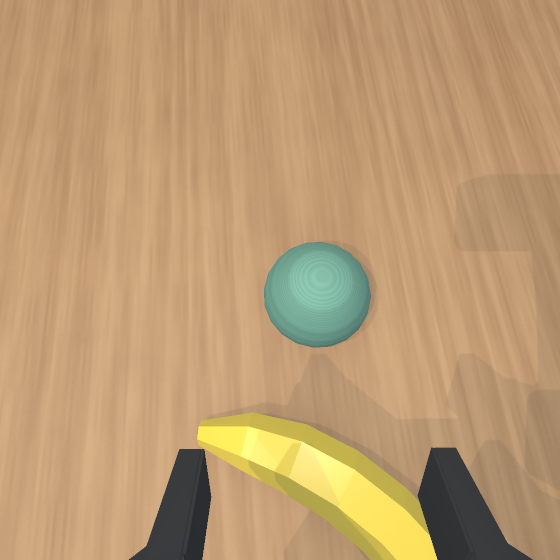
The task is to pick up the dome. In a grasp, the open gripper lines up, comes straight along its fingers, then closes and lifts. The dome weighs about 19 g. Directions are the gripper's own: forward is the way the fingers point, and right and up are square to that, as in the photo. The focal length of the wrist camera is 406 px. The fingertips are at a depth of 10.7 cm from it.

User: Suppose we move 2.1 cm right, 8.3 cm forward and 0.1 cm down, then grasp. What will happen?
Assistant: A finger hits the dome on the way in.
